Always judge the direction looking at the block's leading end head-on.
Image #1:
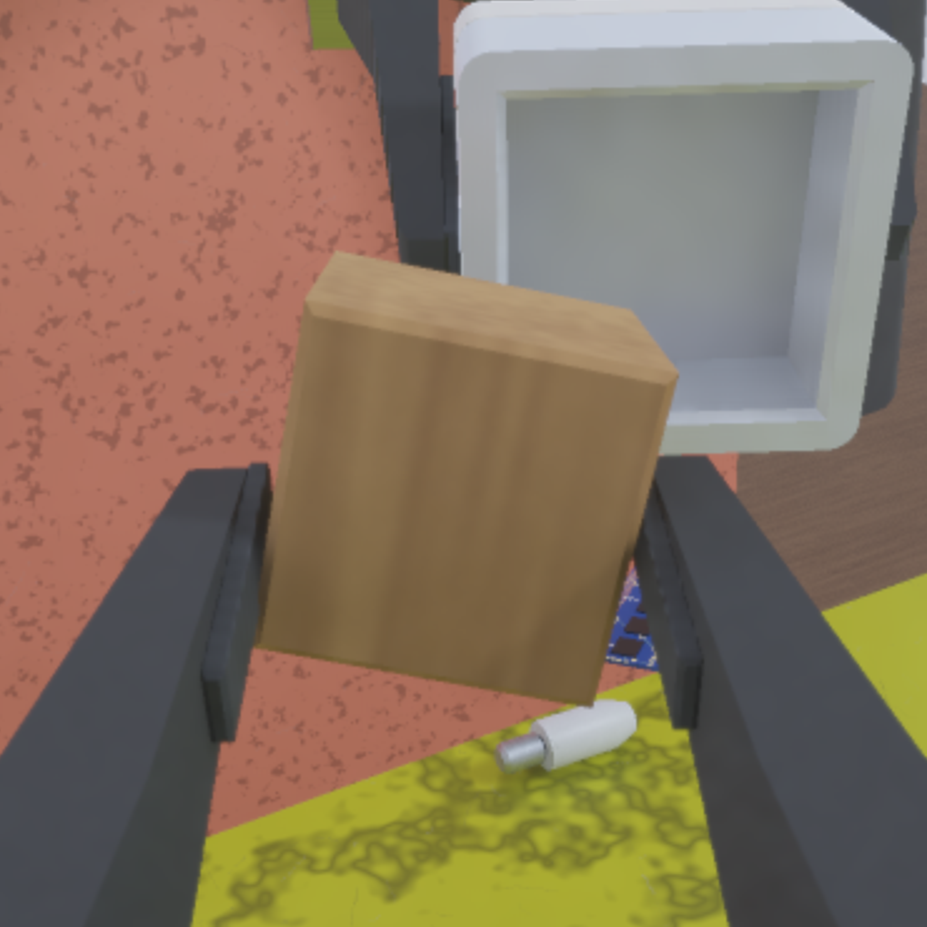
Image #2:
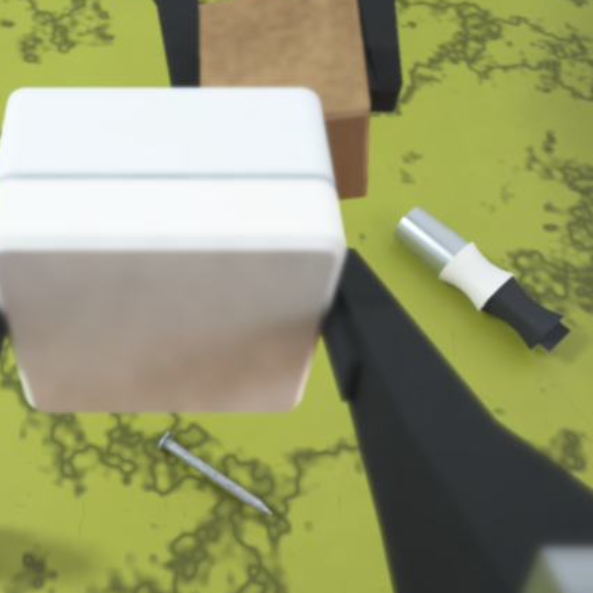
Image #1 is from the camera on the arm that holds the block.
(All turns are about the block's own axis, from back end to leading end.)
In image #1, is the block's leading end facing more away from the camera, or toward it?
away

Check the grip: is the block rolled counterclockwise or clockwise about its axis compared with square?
counterclockwise

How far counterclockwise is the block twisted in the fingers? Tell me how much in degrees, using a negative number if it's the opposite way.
13
